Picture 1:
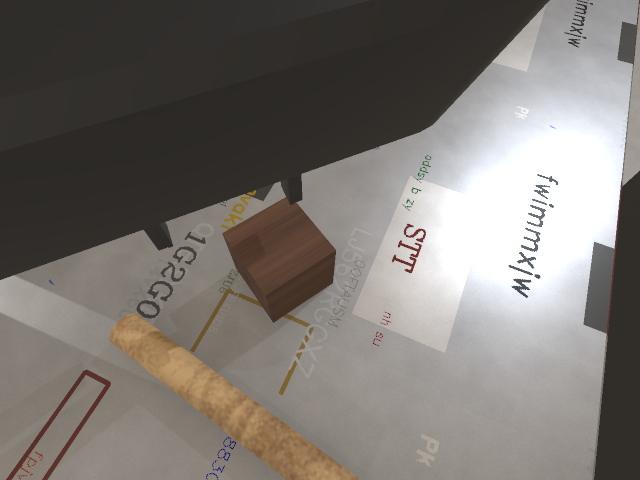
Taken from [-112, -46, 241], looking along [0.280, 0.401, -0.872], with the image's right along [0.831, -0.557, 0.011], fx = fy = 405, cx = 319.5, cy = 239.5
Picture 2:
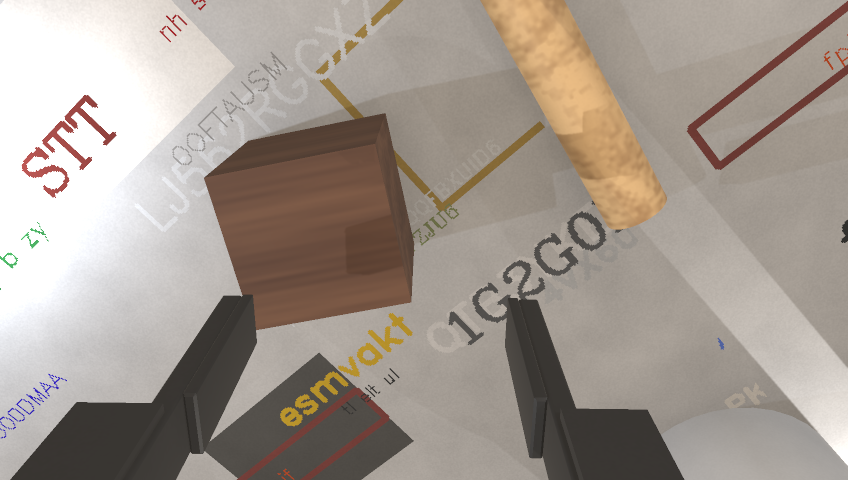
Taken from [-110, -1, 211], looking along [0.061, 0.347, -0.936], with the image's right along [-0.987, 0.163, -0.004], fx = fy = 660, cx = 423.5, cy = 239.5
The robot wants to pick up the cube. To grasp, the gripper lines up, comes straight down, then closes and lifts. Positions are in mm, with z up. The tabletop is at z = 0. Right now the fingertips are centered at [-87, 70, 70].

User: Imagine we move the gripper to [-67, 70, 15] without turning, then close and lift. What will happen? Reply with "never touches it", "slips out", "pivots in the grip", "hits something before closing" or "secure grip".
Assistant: secure grip

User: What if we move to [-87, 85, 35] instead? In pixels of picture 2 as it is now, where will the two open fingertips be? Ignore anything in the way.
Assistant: [296, 308] and [498, 311]
